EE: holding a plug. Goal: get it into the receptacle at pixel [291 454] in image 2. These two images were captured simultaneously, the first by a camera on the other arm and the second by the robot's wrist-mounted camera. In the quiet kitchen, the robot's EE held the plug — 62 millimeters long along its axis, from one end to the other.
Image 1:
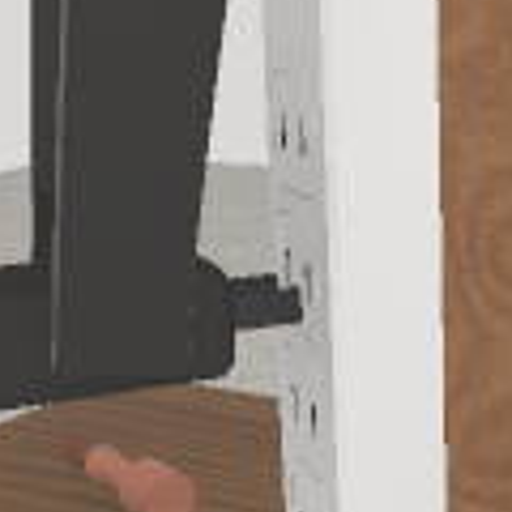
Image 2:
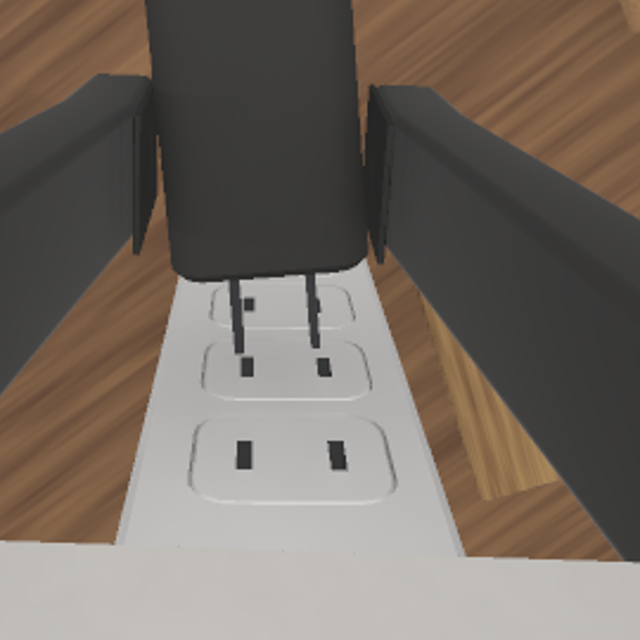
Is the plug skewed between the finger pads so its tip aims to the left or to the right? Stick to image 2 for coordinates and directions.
right
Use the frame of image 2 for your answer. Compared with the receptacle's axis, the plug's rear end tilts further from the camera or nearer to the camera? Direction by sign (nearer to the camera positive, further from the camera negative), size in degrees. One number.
0
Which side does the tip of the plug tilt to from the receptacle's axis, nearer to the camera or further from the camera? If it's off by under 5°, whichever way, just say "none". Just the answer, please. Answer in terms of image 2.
none
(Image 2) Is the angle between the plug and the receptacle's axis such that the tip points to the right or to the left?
right
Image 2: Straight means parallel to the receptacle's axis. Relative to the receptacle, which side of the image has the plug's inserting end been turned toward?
Right
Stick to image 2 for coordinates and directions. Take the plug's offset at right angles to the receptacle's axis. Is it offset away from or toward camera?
Away
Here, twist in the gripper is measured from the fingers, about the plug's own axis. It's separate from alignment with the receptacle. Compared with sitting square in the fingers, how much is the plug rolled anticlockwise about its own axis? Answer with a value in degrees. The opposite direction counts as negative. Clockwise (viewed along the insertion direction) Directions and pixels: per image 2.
0
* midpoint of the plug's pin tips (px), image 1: (288, 297)
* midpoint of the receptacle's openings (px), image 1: (292, 133)
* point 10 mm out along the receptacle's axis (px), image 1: (237, 137)
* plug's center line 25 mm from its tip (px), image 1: (154, 314)
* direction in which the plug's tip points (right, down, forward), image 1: [0.90, -0.16, 0.40]
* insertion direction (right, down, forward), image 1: [0.94, -0.13, 0.32]
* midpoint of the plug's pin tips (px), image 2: (277, 344)
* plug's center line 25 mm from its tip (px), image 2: (265, 201)
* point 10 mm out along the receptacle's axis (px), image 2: (291, 386)
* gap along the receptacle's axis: 2 mm
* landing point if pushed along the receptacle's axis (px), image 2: (277, 357)
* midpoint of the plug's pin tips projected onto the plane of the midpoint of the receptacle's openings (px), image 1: (301, 295)
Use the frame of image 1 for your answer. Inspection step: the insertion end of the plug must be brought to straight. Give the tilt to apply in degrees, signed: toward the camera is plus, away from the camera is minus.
5°
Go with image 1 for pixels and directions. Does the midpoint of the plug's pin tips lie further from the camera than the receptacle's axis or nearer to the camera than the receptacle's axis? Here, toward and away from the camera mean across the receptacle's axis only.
further
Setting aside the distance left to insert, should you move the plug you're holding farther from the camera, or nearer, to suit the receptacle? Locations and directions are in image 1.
Nearer
